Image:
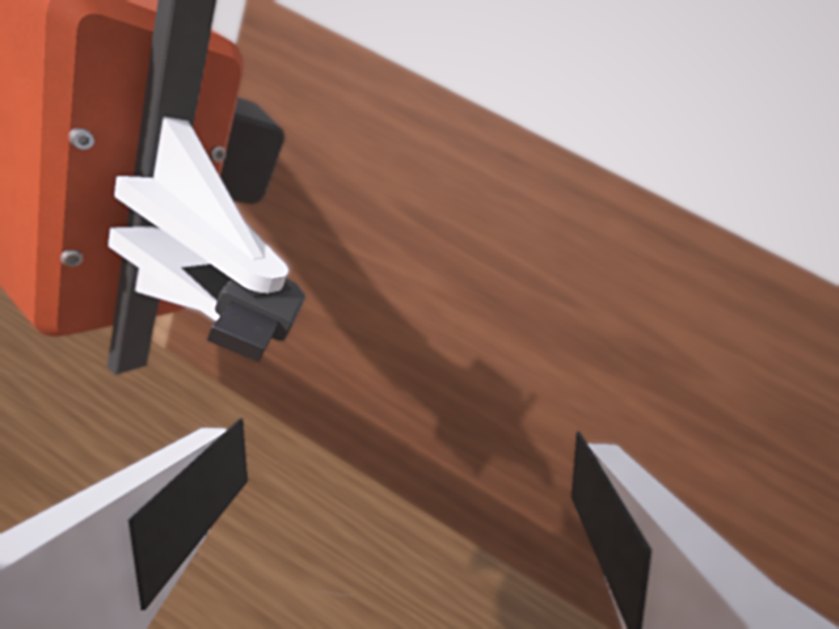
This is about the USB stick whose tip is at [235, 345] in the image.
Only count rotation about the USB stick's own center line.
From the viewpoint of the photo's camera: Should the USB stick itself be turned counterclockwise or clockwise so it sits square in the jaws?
Counterclockwise
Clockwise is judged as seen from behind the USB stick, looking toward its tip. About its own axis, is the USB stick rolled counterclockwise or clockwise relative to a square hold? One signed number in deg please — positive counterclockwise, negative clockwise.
5
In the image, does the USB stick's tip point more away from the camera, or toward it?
Toward
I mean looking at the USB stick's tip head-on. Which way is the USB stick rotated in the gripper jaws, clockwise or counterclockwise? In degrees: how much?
5° clockwise
